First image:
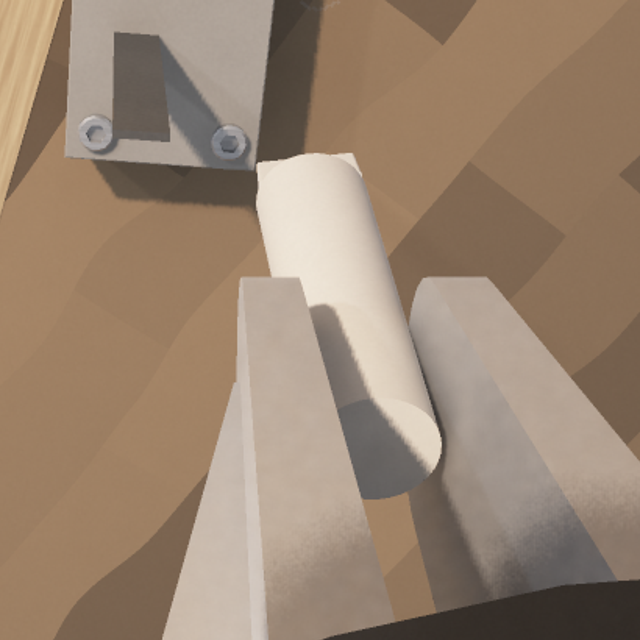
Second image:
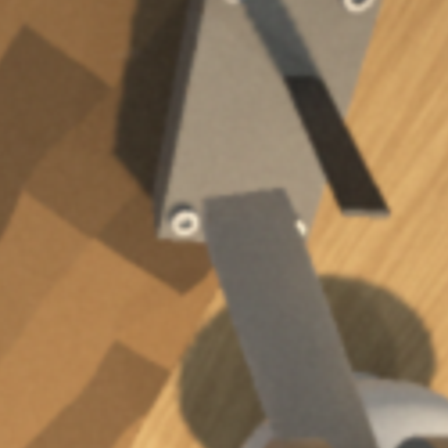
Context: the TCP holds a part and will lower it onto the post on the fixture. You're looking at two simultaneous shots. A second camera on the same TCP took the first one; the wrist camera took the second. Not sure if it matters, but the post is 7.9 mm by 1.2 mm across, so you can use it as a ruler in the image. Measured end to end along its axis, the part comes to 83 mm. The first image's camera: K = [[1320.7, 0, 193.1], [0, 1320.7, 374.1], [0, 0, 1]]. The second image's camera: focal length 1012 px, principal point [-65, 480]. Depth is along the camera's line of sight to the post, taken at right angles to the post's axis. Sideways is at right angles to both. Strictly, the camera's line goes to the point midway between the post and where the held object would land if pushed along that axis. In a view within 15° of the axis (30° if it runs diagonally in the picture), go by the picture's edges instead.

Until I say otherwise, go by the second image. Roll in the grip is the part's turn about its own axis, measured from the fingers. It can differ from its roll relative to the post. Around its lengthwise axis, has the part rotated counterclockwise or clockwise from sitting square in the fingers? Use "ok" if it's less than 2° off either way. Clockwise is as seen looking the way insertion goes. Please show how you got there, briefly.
Across its leading end, its midline runs from [202, 214] to [283, 203]
Square in the fingers, that would run from [202, 210] to [282, 207]
So it's rolled about 6° counterclockwise
Final answer: Counterclockwise

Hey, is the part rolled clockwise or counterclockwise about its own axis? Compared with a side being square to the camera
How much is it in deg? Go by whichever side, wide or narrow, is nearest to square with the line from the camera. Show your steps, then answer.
Across its leading end, its midline runs from [202, 214] to [283, 203]
Square to the camera, that would run from [204, 224] to [282, 192]
So it's rolled about 19° clockwise
Final answer: 19° clockwise

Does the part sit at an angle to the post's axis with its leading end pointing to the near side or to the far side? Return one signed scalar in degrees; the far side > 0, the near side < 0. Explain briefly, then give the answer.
Leading end at [242, 208]
50 mm back along its center line: [316, 417]
If it were straight, that would be at [296, 395]
The difference has a component of 29.1 px to the far side
At about 6.03 px/mm, that's 29.1 / 6.03 = 4.8 mm
Its rear end leans asin(4.8 / 50) = 6° that way, so its leading end points to the near side
Final answer: -6

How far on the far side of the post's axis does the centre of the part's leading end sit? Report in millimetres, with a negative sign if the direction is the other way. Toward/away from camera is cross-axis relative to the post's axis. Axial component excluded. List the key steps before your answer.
The second image: leading end at [242, 208], post at [366, 214]
The first image: leading end at [306, 180], post at [141, 135]
Let g be the gap along the axis, d the offset away from the second image's camera, and s the offset to the right in the second image
s ≈ -17.4 mm
In the second image it looks -9.9 mm out along the axis: 0.53 g + 0.85 d + 0.07 s = -9.9
In the first image it looks 6.8 mm out along the axis: 0.29 g - 0.86 d + 0.42 s = 6.8
Solving: g = 6.4 mm, d = -14.2 mm
Final answer: -14.2

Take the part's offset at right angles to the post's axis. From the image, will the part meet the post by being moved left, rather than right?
No

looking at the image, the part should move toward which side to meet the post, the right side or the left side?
the right side

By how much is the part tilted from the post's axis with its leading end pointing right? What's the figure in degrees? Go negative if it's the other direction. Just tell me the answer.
-1

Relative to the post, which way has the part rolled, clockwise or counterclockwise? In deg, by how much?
11° counterclockwise

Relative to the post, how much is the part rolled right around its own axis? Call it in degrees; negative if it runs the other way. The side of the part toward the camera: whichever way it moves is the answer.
-11
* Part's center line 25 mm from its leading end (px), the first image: [320, 233]
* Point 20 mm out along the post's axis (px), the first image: [143, 183]
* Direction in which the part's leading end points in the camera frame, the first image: [0.02, -0.38, 0.92]
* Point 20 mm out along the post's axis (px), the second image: [395, 276]
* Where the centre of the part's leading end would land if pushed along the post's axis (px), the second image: [237, 190]
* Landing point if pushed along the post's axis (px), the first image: [300, 165]

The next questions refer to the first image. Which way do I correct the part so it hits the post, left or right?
left

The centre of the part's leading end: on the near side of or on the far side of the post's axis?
Far side

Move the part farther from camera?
No
